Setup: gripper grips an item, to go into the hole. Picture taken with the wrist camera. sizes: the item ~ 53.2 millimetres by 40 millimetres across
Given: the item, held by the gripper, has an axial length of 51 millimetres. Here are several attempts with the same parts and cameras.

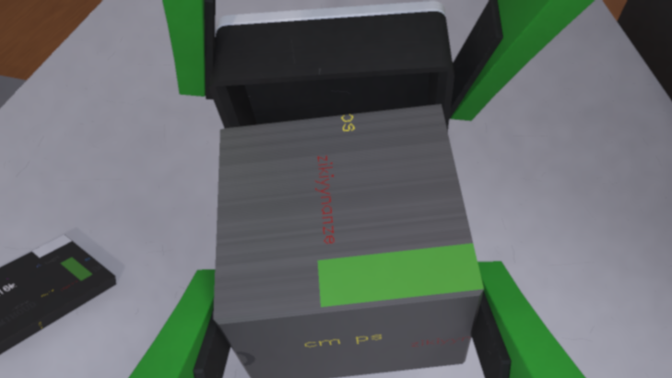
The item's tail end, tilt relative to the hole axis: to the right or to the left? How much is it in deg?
3.5° right

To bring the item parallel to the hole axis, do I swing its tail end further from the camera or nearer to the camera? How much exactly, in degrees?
3.7° further

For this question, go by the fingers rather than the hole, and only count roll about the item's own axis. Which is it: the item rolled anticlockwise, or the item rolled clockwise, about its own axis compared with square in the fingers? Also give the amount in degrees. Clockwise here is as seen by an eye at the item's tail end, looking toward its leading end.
3.2° anticlockwise

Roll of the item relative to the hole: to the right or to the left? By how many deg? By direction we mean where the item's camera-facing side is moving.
0.1° right

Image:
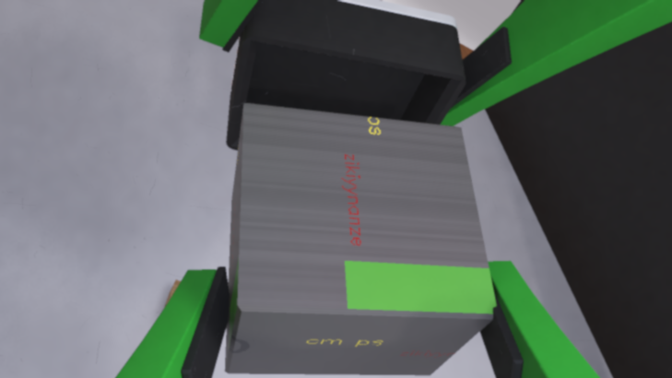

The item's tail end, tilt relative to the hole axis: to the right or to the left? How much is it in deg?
2.0° right

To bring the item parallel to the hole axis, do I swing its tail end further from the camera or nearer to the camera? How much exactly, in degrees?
0.8° further

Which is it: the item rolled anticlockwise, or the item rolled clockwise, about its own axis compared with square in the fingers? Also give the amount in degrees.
14.1° clockwise

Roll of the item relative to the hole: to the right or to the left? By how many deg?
2.4° left

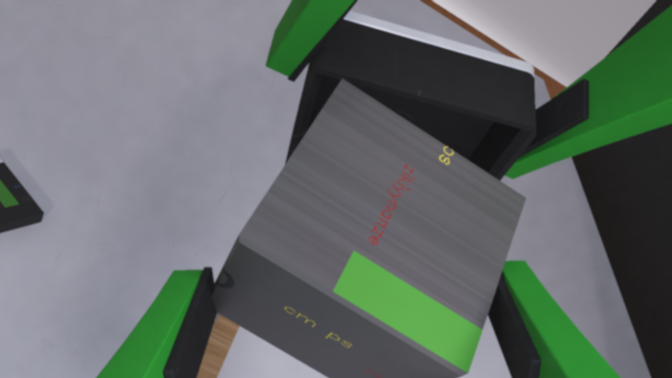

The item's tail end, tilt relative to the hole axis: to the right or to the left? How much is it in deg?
15.7° left

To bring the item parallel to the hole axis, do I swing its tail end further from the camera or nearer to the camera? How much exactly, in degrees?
5.3° further

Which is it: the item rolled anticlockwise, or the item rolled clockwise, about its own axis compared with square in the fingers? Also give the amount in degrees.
24.1° clockwise

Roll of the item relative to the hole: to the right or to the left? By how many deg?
8.2° right

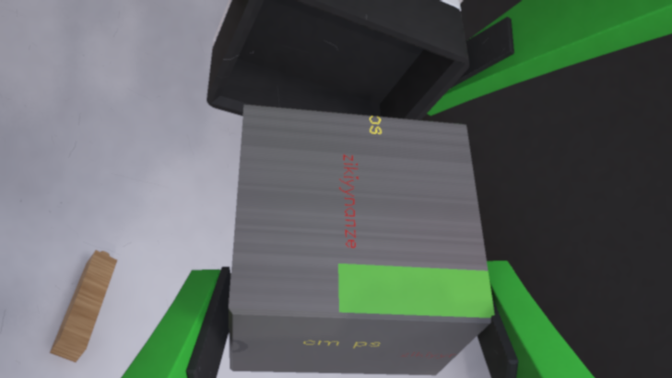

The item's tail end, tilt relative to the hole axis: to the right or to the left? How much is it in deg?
0.0°

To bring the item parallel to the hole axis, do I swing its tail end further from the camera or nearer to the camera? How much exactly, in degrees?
0.0°

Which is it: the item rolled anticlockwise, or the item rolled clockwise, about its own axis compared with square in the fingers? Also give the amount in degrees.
10.2° clockwise

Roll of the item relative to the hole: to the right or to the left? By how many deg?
17.1° left

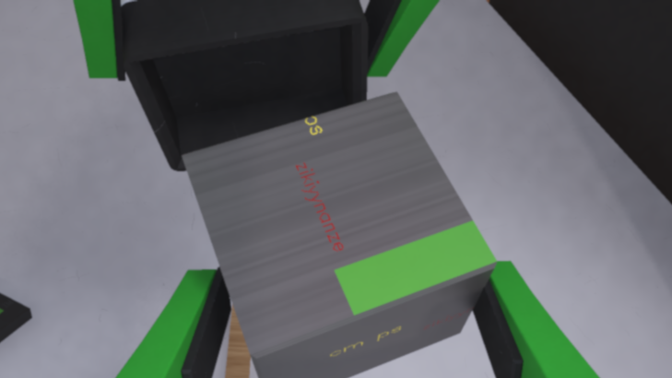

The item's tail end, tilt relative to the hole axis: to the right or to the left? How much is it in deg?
9.4° right

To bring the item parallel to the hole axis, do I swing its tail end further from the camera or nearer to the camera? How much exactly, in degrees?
0.5° nearer

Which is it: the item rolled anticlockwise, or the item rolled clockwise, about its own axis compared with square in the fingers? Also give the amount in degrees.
2.5° clockwise

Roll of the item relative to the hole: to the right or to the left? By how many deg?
2.4° right

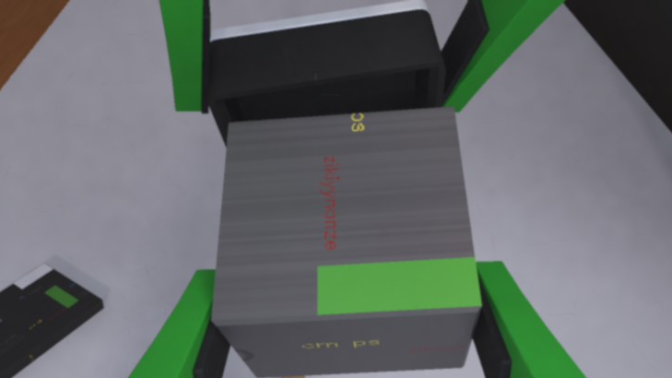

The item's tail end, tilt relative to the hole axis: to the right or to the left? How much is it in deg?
6.4° left

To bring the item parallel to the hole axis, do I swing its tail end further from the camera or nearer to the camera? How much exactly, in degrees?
0.5° further

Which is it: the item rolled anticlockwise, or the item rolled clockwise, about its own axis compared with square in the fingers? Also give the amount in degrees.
4.0° anticlockwise

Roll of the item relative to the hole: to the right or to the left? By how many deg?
0.8° left
